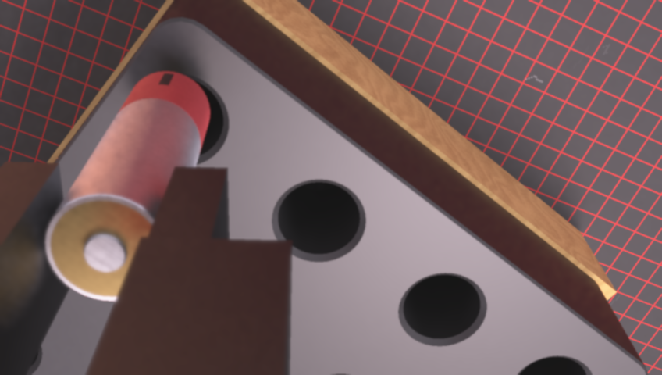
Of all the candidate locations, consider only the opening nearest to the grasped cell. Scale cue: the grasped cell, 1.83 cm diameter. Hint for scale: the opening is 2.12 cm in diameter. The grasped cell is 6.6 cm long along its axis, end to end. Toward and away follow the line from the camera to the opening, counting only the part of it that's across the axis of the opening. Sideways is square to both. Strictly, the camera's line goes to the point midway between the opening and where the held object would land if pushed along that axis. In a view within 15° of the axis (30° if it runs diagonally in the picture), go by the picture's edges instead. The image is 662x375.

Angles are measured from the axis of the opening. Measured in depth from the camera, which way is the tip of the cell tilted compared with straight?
Away from the camera

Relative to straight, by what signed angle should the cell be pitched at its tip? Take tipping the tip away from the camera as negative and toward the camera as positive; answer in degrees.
+2°

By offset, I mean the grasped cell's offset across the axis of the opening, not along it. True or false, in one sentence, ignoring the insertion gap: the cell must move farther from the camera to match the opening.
True, it must move farther from the camera.

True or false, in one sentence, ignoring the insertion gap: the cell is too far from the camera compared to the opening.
False, it is not too far from the camera.

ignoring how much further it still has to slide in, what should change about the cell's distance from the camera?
make it farther

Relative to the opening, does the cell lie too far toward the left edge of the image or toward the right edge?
It lies too far toward the left edge.

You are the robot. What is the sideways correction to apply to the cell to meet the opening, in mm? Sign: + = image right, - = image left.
+3 mm
